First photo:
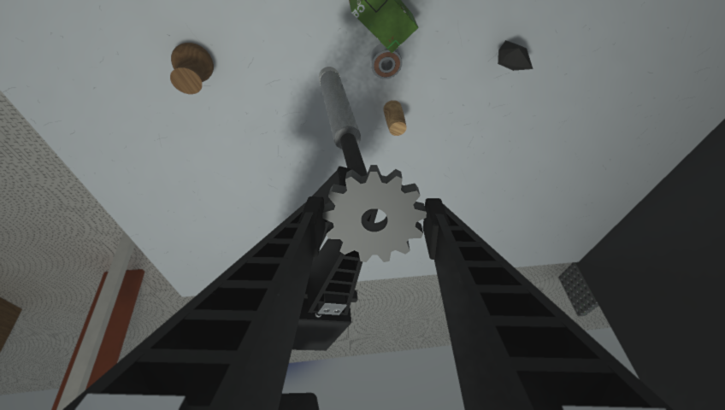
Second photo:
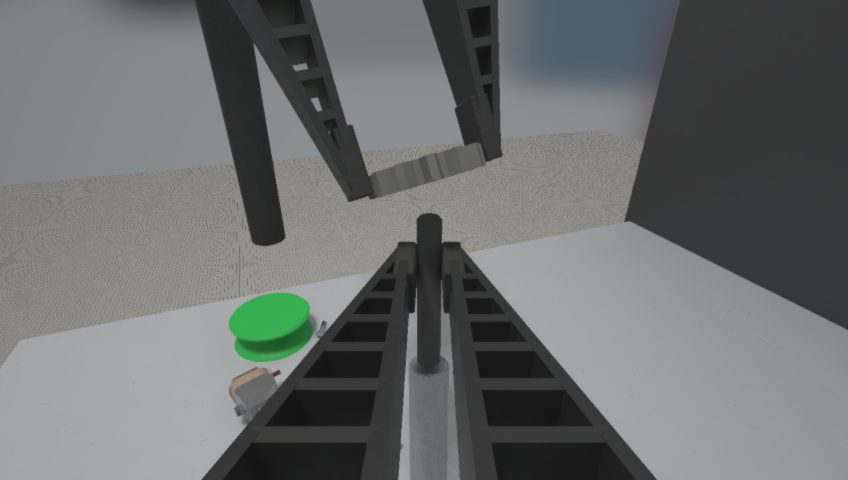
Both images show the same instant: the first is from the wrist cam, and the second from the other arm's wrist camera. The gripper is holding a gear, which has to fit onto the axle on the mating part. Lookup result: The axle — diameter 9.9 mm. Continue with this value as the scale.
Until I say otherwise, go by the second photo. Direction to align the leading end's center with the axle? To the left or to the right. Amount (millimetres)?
right, 0.6 mm
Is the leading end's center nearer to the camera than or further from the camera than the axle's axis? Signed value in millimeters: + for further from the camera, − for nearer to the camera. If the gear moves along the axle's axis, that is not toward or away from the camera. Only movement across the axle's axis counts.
+4.7
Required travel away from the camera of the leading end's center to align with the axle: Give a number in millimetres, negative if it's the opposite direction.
-4.7
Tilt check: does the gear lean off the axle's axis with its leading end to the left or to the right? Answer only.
right
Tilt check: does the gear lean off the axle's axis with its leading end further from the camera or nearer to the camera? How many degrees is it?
nearer, 9 deg
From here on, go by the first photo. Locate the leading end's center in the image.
(374, 211)
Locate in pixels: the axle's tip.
(367, 203)
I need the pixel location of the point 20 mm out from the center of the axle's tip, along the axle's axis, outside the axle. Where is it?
(375, 232)
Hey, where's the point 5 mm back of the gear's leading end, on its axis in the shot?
(374, 216)
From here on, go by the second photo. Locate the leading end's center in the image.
(427, 182)
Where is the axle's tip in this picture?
(429, 214)
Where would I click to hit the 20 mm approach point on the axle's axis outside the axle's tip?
(429, 160)
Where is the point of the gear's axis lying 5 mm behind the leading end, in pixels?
(424, 169)
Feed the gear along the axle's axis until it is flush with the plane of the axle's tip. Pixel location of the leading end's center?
(427, 212)
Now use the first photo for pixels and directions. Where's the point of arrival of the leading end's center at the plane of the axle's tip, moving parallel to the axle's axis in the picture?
(369, 196)
